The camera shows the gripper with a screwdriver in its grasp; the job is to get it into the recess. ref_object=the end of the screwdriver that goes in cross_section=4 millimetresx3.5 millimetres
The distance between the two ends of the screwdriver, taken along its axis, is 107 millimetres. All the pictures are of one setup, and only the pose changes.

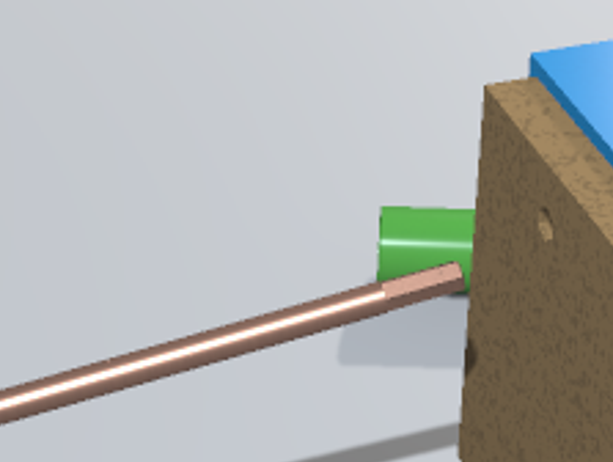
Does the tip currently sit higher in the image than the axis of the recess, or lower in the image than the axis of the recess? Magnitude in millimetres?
Lower, 4.0 mm
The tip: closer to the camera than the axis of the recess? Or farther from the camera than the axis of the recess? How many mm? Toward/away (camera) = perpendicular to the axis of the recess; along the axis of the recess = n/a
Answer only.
Farther, 3.2 mm
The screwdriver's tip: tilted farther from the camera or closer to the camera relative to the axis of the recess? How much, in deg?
Closer, 11.1 degrees
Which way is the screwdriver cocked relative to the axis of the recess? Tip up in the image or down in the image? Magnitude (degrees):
Up, 4.8 degrees
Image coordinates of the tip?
x=461, y=274
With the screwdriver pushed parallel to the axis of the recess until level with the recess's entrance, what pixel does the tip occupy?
x=542, y=258

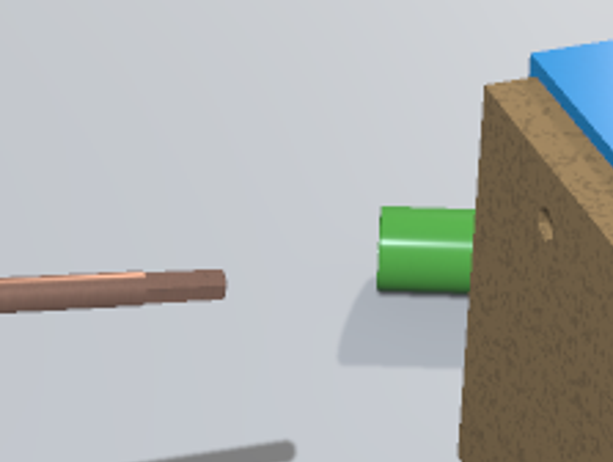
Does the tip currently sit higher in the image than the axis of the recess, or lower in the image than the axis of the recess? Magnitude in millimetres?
Higher, 0.3 mm
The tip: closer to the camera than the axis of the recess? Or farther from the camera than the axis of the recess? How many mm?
Farther, 1.2 mm
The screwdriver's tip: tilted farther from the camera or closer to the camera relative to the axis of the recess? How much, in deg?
Farther, 8.3 degrees
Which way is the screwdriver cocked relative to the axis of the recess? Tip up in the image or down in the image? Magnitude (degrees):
Down, 7.4 degrees
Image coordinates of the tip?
x=221, y=284
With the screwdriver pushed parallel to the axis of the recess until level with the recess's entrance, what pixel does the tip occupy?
x=541, y=222

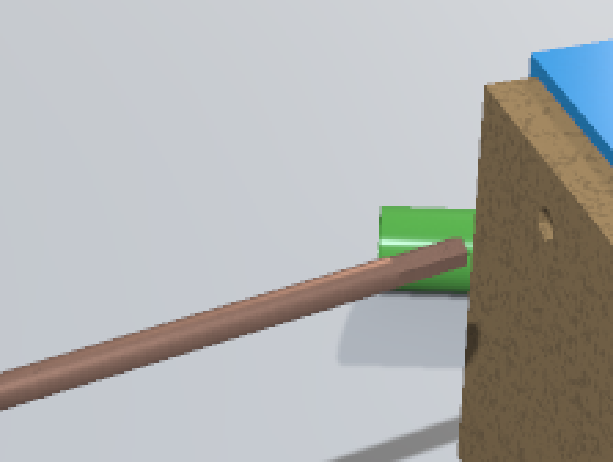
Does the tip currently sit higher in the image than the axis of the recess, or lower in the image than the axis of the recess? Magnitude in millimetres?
Lower, 1.3 mm
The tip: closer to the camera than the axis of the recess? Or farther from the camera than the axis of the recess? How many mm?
Closer, 0.6 mm
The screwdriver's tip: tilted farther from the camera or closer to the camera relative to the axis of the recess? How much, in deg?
Farther, 6.6 degrees
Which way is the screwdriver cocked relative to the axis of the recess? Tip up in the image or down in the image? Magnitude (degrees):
Up, 5.2 degrees
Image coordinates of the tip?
x=461, y=251
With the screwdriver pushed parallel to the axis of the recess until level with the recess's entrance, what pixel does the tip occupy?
x=549, y=234

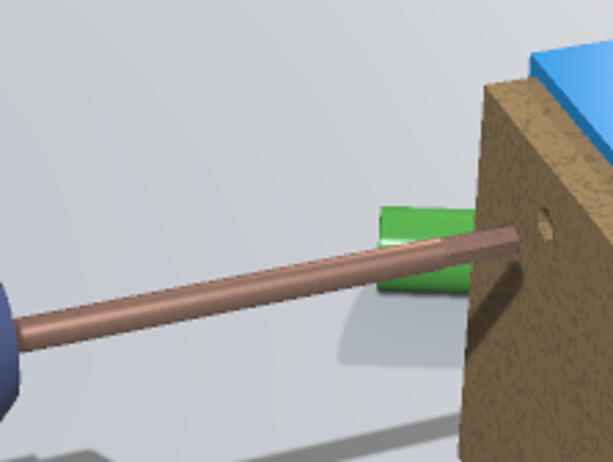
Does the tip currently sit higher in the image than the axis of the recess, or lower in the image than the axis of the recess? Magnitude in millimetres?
Lower, 1.0 mm
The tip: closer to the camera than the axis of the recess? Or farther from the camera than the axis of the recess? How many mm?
Closer, 0.7 mm
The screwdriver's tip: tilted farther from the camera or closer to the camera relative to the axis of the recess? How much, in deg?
0.0 degrees
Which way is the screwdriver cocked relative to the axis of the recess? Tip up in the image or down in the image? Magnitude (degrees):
0.0 degrees
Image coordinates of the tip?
x=515, y=238
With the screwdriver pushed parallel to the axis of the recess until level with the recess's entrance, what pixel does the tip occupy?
x=549, y=232

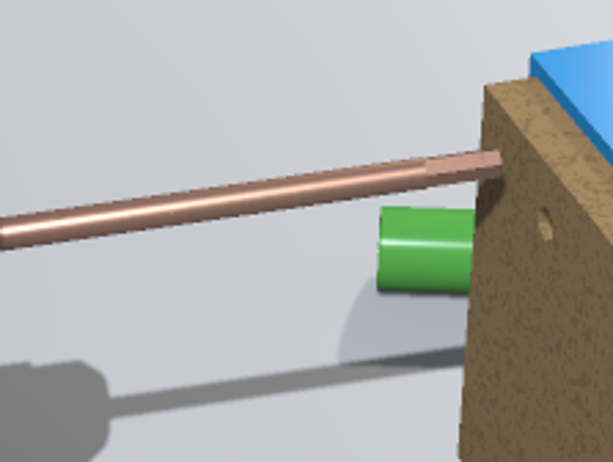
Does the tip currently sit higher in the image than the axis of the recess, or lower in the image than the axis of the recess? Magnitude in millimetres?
Higher, 8.7 mm
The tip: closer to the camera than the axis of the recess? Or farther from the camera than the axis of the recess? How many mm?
Farther, 6.3 mm
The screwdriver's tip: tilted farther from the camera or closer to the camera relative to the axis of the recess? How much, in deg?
Closer, 7.9 degrees
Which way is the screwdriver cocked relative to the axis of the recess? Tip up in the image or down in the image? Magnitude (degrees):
Down, 2.1 degrees
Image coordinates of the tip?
x=500, y=162
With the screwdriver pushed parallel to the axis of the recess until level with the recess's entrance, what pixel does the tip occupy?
x=514, y=159

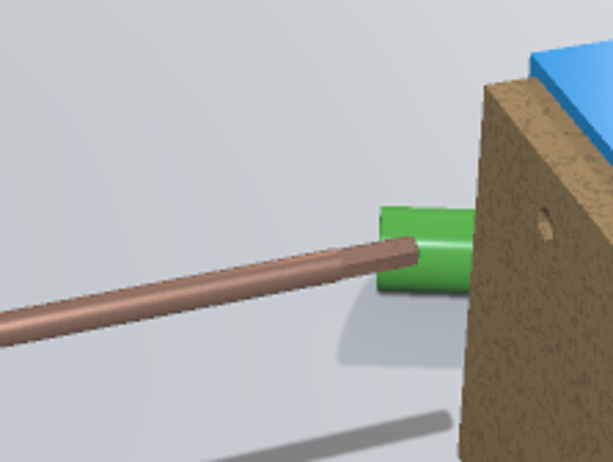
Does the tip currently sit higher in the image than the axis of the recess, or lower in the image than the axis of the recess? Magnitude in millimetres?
0.0 mm
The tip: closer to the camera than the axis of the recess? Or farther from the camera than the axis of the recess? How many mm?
0.0 mm
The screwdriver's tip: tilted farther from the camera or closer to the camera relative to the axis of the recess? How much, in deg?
0.0 degrees
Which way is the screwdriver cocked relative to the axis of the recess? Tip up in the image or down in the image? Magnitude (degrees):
0.0 degrees
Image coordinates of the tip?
x=414, y=249
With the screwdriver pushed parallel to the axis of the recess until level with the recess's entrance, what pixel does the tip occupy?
x=545, y=224

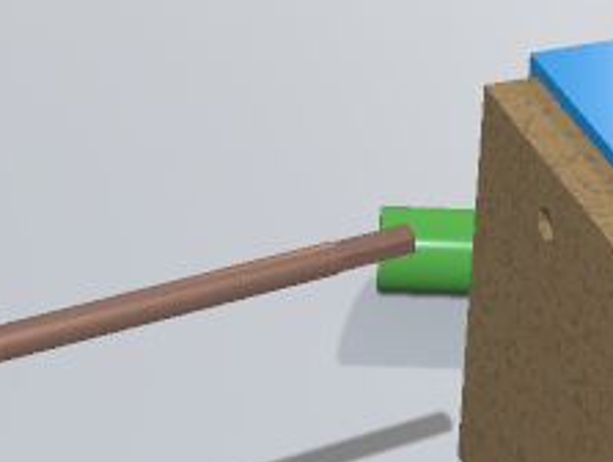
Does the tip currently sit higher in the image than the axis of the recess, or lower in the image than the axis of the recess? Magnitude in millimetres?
Higher, 1.5 mm
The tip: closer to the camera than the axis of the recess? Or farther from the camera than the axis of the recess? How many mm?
Closer, 4.9 mm
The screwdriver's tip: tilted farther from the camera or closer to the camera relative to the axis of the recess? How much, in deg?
Farther, 5.0 degrees
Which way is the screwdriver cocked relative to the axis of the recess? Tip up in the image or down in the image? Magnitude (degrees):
Up, 3.3 degrees
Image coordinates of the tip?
x=409, y=238
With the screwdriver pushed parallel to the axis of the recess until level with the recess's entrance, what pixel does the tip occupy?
x=558, y=209
